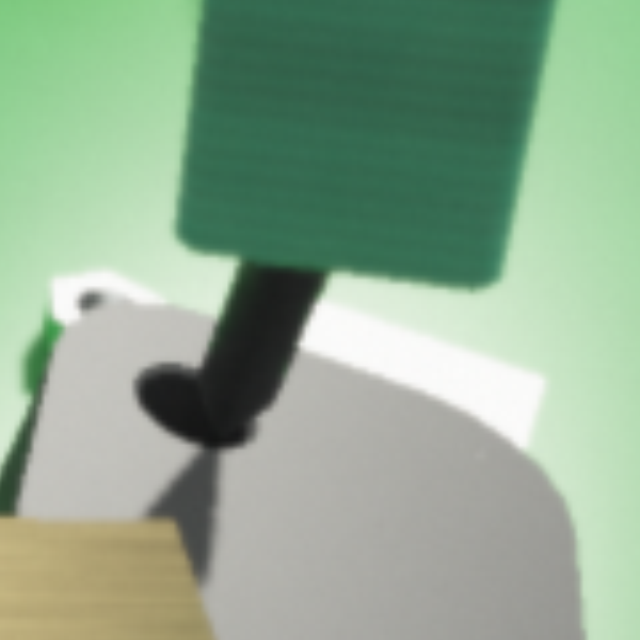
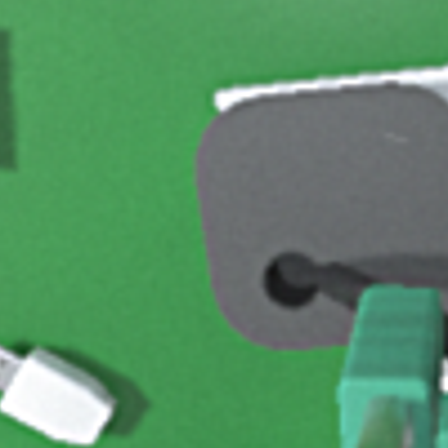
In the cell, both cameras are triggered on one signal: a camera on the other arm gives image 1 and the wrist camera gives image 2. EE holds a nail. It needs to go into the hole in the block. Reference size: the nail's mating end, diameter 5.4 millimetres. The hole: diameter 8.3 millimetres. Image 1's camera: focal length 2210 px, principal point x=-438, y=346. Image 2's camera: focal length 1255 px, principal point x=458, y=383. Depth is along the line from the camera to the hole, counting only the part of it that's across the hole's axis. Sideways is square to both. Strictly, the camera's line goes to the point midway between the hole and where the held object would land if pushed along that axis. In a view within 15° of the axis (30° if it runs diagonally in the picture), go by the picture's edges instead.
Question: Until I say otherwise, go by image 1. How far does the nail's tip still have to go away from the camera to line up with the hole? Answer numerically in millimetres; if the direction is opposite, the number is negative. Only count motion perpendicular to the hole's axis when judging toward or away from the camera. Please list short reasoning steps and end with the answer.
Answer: Tip at x=217, y=433, hole at x=195, y=405
Gap along the axis ≈ 0.3 mm
Pushed straight in, it lands at x=215, y=437
Its miss has a component of 19.3 px closer to the camera
Scale that way ≈ 7.97 px/mm
Offset = 19.3 / 7.97 = 2.4 mm
Final answer: 2.4
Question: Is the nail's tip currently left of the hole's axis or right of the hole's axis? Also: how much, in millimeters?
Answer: right, 2.2 mm
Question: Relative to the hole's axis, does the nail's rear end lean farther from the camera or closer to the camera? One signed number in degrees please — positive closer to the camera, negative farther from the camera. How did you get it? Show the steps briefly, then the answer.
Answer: If it were straight, the nail would be seen about 55° from end-on
It's seen about 28° from end-on
Its rear end leans 55 - 28 = 27° closer to the camera, so its tip points farther from the camera
Final answer: 27
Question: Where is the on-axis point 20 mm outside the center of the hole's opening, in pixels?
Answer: x=311, y=182
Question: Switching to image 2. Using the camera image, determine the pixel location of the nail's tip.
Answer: x=310, y=268
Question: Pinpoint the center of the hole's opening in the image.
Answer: x=293, y=281
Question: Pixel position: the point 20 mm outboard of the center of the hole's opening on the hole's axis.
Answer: x=283, y=302
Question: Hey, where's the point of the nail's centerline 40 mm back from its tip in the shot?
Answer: x=445, y=335
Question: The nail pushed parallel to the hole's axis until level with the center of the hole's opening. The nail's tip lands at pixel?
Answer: x=310, y=268
